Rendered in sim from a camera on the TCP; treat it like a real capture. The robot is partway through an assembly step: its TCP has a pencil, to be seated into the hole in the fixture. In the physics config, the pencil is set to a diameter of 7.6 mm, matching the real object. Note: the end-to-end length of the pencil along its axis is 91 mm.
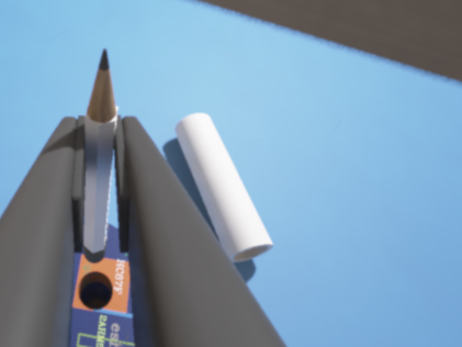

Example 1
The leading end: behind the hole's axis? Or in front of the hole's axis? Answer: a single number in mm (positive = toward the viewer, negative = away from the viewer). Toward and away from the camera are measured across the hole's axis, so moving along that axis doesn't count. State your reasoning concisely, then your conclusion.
Leading end at [94, 253], hole at [95, 290]
Gap along the axis ≈ 26.5 mm
Pushed straight in, it lands at [95, 279]
Its miss has a component of 10.1 px away from the viewer
Scale that way ≈ 2.82 px/mm
Offset = 10.1 / 2.82 = 3.6 mm
So: -3.6
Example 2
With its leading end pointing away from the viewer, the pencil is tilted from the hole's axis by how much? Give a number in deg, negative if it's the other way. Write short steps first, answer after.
If it were straight, the pencil would be seen about 21° from end-on
It's seen about 22° from end-on
Its back end leans 22 - 21 = 1° away from the viewer, so its leading end points toward the viewer
So: -1
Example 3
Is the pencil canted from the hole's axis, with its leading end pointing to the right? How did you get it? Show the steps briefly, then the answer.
Leading end at [94, 253]
50 mm back along its center line: [98, 172]
If it were straight, that would be at [90, 176]
The difference has a component of 7.8 px to the right
At about 3.9 px/mm, that's 7.8 / 3.9 = 2.0 mm
Its back end leans asin(2.0 / 50) = 2° that way, so its leading end points to the left
So: no
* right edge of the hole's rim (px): [113, 289]
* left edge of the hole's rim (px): [77, 290]
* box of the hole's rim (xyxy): [77, 271, 113, 310]
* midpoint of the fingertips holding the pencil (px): [99, 138]
